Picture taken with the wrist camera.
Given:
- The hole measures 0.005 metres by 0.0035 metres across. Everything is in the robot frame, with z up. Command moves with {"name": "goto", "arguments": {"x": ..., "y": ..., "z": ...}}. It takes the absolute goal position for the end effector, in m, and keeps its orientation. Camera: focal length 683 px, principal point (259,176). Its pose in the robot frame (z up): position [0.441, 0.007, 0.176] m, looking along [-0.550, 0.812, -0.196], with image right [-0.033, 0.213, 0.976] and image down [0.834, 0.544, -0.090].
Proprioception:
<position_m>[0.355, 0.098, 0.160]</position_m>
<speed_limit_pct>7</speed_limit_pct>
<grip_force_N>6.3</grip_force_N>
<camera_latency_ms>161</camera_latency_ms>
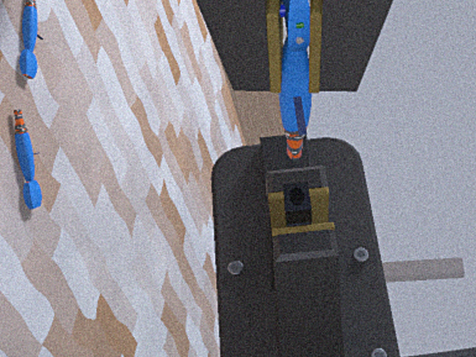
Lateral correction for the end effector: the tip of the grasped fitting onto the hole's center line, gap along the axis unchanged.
{"name": "goto", "arguments": {"x": 0.359, "y": 0.098, "z": 0.160}}
